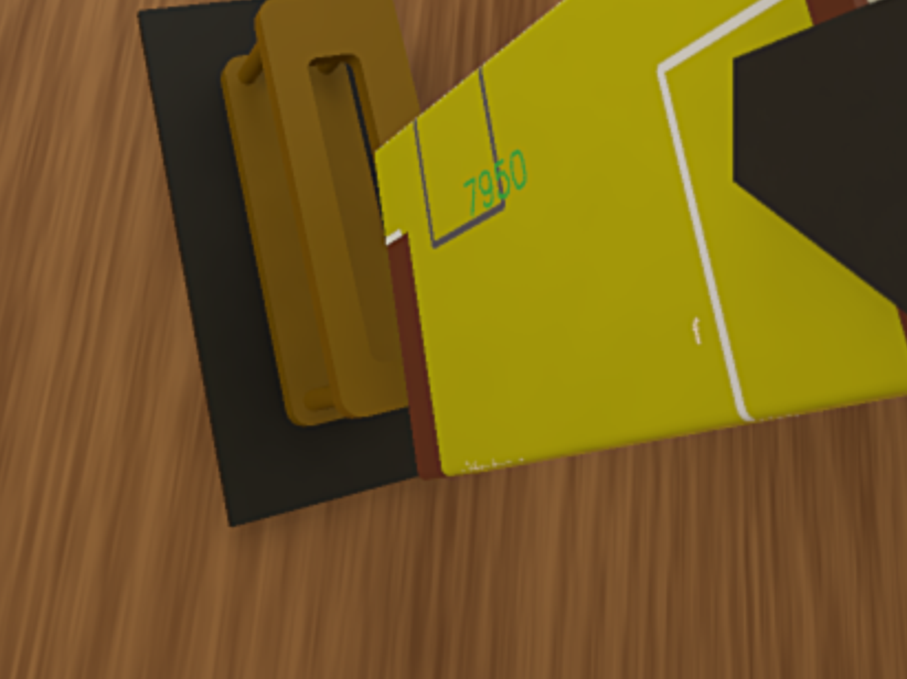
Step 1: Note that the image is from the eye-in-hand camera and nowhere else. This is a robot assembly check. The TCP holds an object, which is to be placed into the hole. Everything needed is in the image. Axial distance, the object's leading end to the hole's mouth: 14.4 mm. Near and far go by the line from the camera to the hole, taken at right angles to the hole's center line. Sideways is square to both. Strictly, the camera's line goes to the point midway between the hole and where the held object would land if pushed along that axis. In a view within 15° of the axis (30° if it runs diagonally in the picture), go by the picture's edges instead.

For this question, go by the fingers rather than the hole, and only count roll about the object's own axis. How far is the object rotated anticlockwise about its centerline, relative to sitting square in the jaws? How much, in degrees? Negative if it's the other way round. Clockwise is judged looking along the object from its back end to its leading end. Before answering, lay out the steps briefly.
Across its leading end, its midline runs from [394, 153] to [440, 476]
Square in the fingers, that would run from [394, 153] to [439, 476]
So it's rolled about 0°
Answer: 0

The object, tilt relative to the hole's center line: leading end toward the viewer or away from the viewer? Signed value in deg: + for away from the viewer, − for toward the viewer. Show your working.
If it were straight, the object would be seen about 21° from end-on
It's seen about 28° from end-on
Its back end leans 28 - 21 = 7° away from the viewer, so its leading end points toward the viewer
Answer: -7

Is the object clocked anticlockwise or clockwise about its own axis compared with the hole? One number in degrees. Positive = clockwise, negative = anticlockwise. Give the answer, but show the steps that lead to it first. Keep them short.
Across its leading end, its midline runs from [394, 153] to [440, 476]
Matched to the hole, that would run from [377, 154] to [458, 472]
So it's rolled about 7° clockwise
Answer: 7
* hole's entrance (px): [365, 201]
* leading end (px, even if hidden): [416, 306]
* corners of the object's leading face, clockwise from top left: [376, 153], [412, 153], [460, 473], [420, 478]
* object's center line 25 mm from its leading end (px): [473, 278]
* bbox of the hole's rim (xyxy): [305, 52, 428, 364]
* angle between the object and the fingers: 24 deg
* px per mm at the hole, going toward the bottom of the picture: 4.6
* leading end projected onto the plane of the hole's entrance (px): [393, 315]
